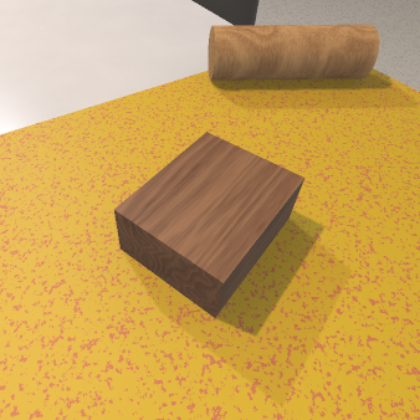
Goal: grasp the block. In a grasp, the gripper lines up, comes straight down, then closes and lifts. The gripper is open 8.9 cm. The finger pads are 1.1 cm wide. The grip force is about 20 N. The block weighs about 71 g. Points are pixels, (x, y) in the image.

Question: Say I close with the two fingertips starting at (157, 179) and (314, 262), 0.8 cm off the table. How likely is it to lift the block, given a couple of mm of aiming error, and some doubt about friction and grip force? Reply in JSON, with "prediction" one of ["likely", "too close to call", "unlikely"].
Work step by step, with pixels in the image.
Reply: Way in: clear.
The fingers overlap it by 2.2 cm from their tips.
Width at the pads: 5.6 cm
Once gripped, the pads press on it head-on.
Weight: about 71 g
Center of mass: (210, 214), 0.9 cm horizontally from the middle of where it's gripped
The pads can hold that.
Answer: {"prediction": "likely"}
